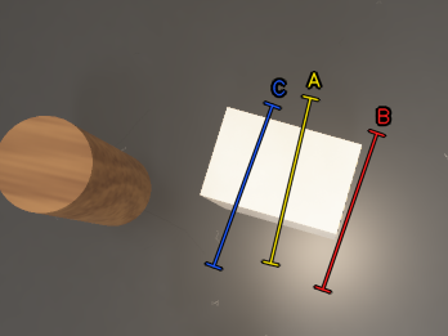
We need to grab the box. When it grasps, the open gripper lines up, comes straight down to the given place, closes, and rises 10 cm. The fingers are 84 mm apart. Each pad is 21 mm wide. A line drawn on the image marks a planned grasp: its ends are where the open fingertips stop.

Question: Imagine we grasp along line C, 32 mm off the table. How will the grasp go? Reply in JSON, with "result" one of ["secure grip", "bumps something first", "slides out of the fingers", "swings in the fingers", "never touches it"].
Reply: {"result": "secure grip"}
